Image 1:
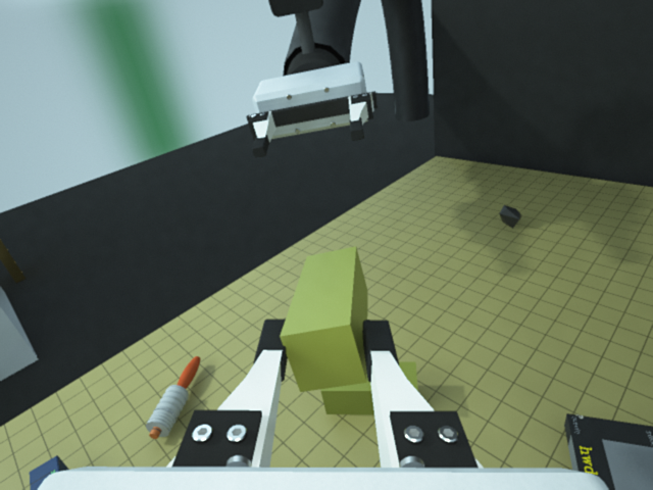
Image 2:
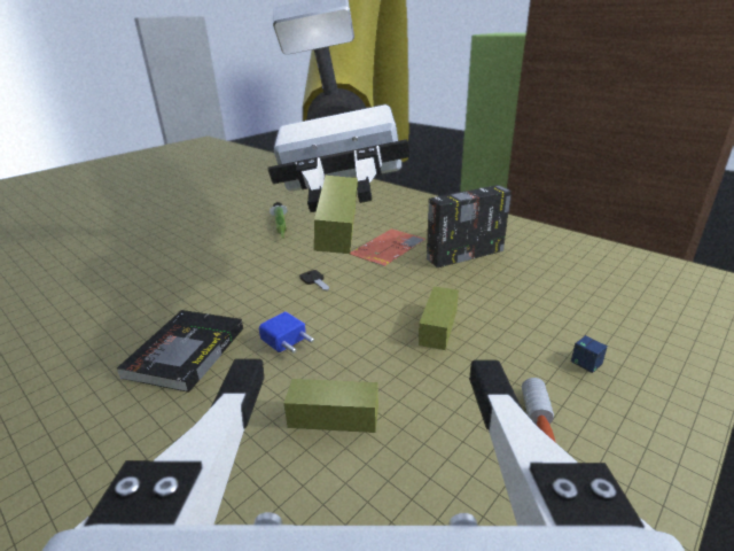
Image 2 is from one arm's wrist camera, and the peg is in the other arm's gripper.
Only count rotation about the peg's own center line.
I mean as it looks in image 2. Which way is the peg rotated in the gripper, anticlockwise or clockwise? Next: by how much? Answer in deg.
15° clockwise

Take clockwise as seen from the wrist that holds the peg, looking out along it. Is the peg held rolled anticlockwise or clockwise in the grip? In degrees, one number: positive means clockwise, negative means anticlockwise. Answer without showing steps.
-15

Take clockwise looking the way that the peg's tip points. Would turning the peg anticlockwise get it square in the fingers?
No

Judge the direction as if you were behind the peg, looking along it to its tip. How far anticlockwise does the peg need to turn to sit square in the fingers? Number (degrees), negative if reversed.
-15
